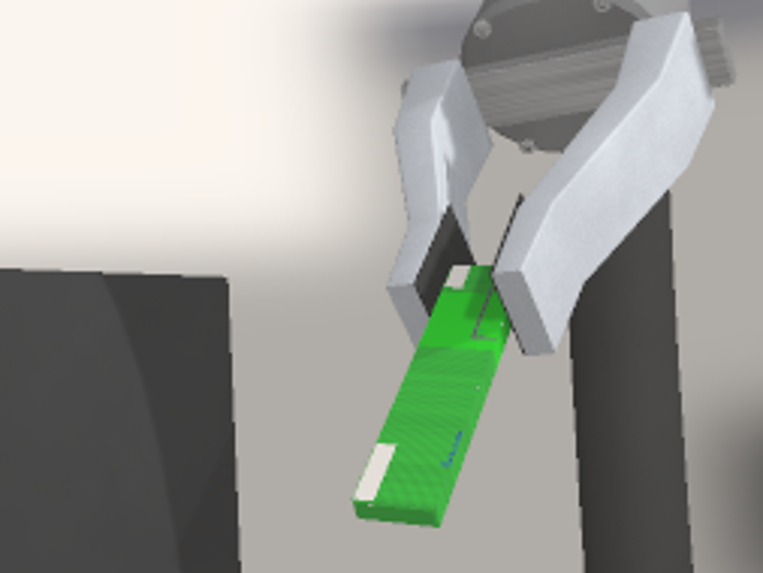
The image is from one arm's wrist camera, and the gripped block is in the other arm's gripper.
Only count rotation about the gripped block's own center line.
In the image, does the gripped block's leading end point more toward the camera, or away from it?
Toward
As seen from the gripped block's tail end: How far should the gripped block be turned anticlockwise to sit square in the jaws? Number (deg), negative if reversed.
-11
